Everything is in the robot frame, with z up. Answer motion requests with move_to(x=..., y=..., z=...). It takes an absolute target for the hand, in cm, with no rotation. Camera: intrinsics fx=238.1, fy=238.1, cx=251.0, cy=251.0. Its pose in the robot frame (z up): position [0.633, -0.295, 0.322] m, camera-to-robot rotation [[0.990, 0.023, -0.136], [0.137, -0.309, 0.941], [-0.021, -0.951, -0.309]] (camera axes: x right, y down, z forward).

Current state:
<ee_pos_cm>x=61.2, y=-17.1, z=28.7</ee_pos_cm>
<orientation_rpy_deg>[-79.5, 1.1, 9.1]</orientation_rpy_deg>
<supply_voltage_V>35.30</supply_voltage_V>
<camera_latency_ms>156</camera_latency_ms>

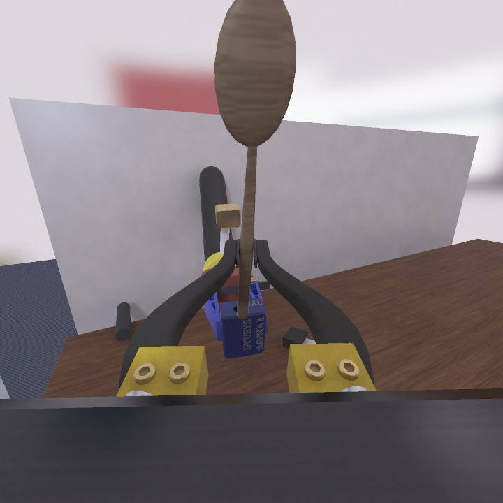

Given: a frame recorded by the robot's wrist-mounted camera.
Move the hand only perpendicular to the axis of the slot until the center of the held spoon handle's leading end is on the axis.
move_to(x=60.9, y=-16.2, z=28.9)
